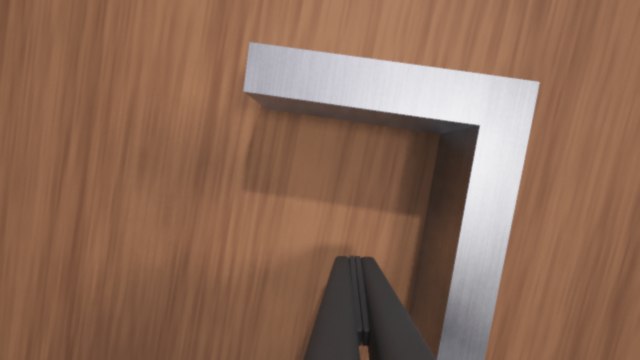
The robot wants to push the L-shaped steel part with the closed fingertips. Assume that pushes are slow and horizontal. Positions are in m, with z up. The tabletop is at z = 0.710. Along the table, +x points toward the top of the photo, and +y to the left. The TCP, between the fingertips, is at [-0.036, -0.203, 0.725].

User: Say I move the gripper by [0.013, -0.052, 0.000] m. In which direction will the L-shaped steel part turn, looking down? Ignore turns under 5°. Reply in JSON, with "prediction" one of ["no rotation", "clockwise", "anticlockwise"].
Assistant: {"prediction": "anticlockwise"}

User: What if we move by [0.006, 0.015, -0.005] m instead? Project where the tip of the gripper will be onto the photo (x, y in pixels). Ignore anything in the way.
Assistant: [316, 241]

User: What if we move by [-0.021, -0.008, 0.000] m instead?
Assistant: [373, 317]

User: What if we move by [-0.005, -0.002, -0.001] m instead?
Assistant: [359, 273]

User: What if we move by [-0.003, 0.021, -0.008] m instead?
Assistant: [301, 261]

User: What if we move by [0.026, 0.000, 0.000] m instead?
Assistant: [354, 192]
